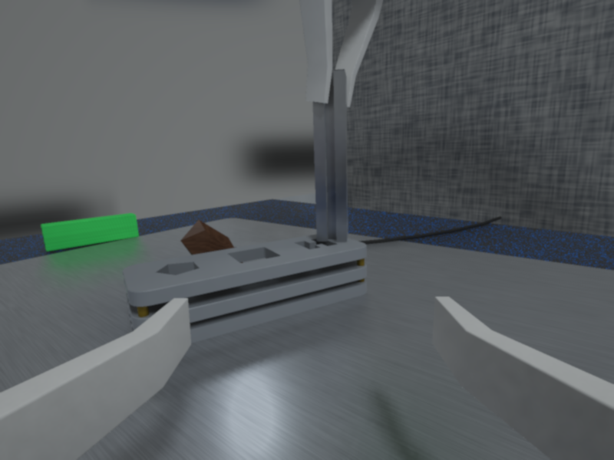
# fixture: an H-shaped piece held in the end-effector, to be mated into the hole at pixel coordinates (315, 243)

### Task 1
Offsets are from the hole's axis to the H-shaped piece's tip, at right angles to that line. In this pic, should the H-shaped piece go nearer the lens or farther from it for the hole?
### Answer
Nearer
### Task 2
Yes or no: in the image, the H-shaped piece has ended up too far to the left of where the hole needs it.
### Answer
No
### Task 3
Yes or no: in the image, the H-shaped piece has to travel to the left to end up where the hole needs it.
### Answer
Yes
